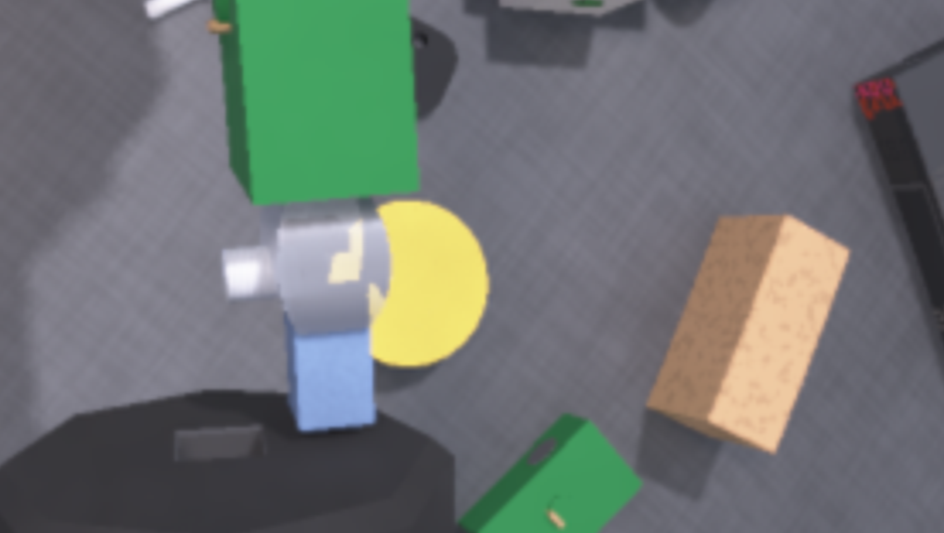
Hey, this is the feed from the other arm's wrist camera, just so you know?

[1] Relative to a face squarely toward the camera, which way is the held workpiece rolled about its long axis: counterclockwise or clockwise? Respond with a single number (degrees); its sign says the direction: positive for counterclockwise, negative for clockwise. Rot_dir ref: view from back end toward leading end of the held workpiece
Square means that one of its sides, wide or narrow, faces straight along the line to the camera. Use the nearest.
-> +9
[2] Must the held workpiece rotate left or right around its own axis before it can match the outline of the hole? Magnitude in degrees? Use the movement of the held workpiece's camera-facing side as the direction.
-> 3 deg left
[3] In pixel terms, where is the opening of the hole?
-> (220, 442)
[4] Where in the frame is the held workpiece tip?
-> (331, 415)
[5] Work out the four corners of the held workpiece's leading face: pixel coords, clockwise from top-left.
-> (291, 407), (359, 400), (372, 423), (301, 430)
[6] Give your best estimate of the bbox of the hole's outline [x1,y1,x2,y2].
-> [178, 426, 263, 459]
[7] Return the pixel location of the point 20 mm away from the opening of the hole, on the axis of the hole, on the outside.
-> (208, 269)
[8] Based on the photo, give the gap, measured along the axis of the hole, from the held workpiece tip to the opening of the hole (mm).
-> 2.0
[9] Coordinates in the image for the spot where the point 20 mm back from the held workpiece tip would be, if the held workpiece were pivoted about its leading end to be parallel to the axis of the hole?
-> (323, 242)
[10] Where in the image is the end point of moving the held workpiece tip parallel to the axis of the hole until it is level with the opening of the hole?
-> (331, 431)
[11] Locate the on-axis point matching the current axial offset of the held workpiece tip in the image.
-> (218, 426)
